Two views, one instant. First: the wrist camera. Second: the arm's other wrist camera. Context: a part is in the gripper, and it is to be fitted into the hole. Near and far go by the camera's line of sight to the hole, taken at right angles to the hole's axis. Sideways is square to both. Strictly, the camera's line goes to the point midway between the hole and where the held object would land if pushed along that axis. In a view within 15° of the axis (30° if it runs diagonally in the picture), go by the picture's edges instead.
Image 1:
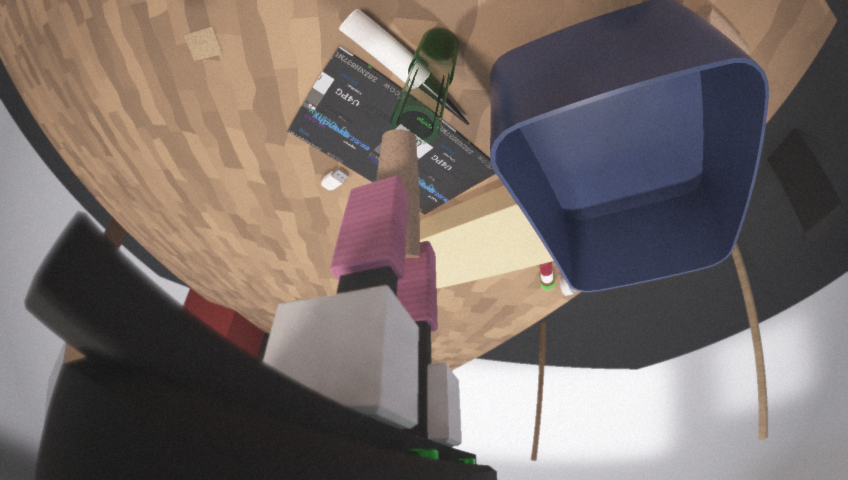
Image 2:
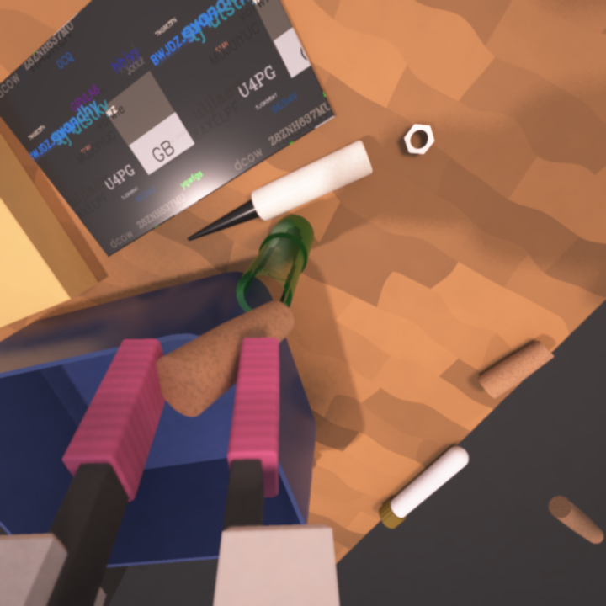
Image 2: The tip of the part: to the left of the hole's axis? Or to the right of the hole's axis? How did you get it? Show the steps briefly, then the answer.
Tip at (278, 318), hole at (264, 295)
Gap along the axis ≈ 17.4 mm
Pushed straight in, it lands at (285, 296)
Its miss has a component of 20.9 px to the right
Scale that way ≈ 2.7 px/mm
Offset = 20.9 / 2.7 = 7.7 mm
Answer: Right
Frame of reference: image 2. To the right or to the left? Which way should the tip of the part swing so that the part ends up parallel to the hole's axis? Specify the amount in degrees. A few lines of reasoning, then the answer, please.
Tip at (278, 318)
30 mm back along its center line: (215, 361)
If it were straight, that would be at (259, 371)
The difference has a component of 44.4 px to the left
At about 3.89 px/mm, that's 44.4 / 3.89 = 11.4 mm
Its rear end leans asin(11.4 / 30) = 22° that way, so its tip points to the right
Answer: Left, 22°
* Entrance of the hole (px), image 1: (415, 125)
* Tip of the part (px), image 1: (399, 137)
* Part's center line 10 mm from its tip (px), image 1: (398, 162)
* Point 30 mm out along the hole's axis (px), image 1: (400, 177)
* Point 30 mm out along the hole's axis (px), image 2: (244, 334)
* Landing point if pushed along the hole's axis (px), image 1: (408, 110)
